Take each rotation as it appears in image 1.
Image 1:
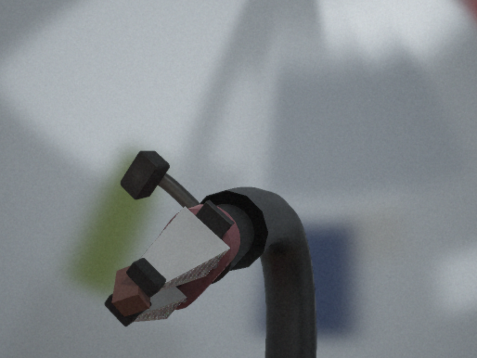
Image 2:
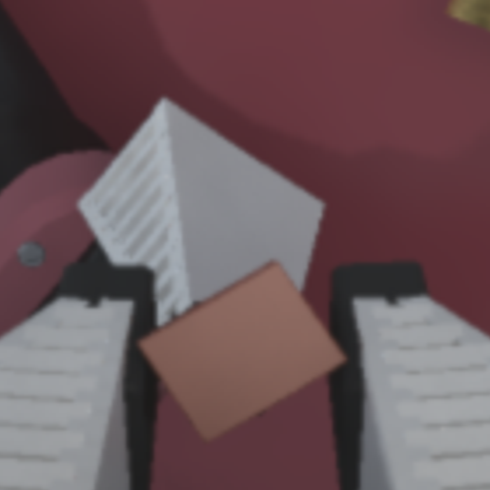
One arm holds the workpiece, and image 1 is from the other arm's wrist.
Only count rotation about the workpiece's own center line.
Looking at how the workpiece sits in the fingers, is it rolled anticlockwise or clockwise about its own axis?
clockwise
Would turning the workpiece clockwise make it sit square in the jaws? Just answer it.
no
